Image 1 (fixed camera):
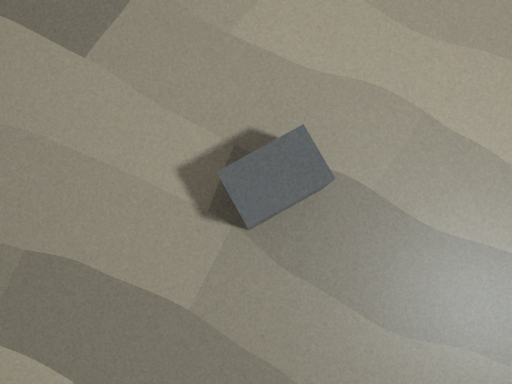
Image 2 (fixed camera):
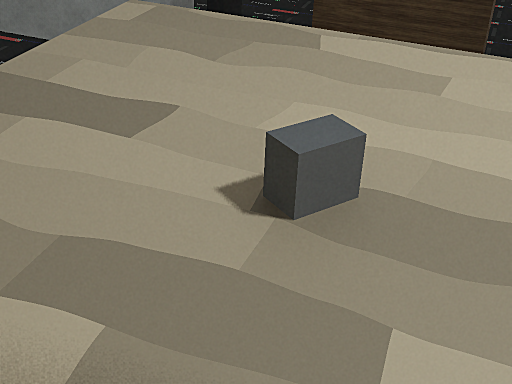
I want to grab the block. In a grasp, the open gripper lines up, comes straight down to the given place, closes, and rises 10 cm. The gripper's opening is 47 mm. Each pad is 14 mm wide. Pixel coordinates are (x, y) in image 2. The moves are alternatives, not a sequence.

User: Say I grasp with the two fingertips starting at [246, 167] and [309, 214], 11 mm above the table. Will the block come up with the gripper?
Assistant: Yes

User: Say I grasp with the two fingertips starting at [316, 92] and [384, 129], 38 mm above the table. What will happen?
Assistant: The fingers miss it, and close on air.

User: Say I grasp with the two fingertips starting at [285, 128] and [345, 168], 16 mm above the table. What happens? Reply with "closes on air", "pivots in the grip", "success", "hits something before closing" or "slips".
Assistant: hits something before closing

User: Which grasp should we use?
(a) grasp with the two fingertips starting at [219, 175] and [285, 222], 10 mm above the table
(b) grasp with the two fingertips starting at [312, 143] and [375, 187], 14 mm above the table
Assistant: (b)

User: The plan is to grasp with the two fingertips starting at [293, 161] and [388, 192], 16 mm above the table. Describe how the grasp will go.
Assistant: A finger hits the block on the way in.
